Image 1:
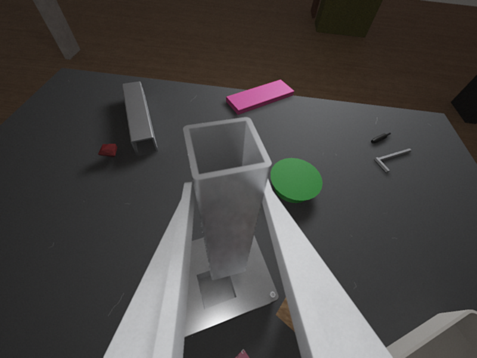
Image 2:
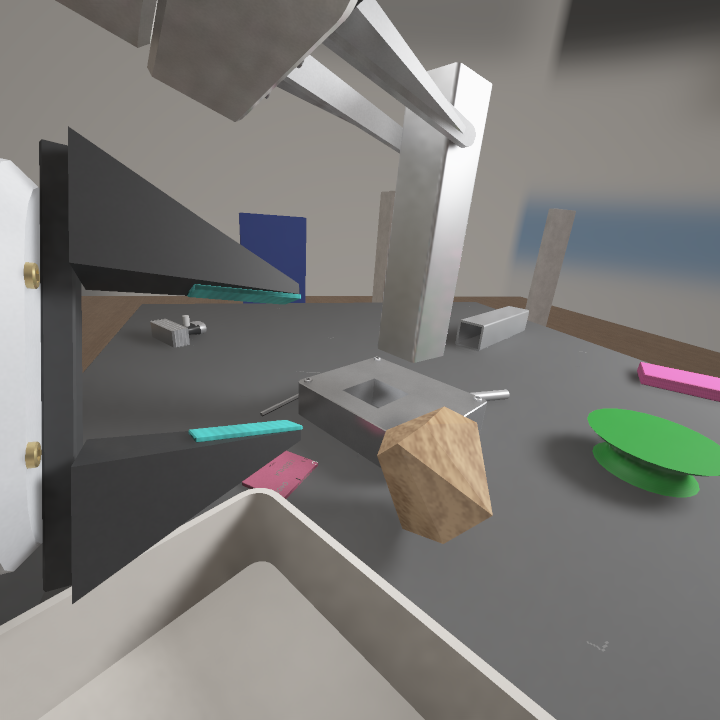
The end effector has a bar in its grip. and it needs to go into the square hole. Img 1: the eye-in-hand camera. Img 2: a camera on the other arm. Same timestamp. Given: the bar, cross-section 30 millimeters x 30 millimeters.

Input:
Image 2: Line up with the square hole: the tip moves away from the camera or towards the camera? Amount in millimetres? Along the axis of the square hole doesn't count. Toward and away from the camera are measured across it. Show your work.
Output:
Tip at [410, 351], square hole at [375, 392]
Gap along the axis ≈ 28.5 mm
Pushed straight in, it lands at [404, 393]
Its miss has a component of 2.1 px away from the camera
Scale that way ≈ 0.68 px/mm
Offset = 2.1 / 0.68 = 3.1 mm
Final answer: 3.1 mm towards
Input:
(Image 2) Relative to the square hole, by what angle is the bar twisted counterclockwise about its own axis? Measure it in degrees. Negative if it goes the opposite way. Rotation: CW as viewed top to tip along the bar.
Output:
-4
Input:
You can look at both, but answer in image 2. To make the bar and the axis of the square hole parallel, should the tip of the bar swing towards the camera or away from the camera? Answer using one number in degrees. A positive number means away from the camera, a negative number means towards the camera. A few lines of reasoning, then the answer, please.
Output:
If it were straight, the bar would be seen about 71° from end-on
It's seen about 73° from end-on
Its top leans 73 - 71 = 2° away from the camera, so its tip points towards the camera
Final answer: 2
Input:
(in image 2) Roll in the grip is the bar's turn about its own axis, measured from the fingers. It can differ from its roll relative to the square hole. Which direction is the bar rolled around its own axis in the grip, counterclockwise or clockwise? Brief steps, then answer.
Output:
Across its tip, its midline runs from [392, 344] to [429, 359]
Square in the fingers, that would run from [395, 344] to [426, 359]
So it's rolled about 10° counterclockwise
Final answer: counterclockwise
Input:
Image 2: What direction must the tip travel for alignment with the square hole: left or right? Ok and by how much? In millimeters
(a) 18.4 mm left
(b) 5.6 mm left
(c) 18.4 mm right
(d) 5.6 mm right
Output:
a
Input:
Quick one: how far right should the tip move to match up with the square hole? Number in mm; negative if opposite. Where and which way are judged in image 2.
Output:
-18.4
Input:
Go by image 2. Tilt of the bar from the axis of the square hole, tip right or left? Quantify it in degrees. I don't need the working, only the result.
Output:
1° left
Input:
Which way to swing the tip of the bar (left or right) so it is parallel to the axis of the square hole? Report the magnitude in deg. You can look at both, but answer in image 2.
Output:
1° right
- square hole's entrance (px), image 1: [216, 285]
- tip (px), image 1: [225, 258]
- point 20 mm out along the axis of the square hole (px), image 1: [215, 281]
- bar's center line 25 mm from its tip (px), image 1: [225, 248]
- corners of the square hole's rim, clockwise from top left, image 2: [342, 390], [374, 378], [409, 394], [377, 408]
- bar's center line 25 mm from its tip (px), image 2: [416, 311]
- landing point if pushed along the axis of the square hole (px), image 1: [224, 267]
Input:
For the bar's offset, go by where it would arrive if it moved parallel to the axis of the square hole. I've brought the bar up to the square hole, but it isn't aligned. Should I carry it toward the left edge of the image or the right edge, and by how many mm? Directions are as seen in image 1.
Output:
The left edge, 7.6 mm
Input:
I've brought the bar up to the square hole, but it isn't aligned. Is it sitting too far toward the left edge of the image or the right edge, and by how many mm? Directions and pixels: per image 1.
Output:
The right edge, 7.6 mm
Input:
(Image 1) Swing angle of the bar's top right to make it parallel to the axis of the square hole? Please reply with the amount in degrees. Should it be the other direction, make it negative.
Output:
1
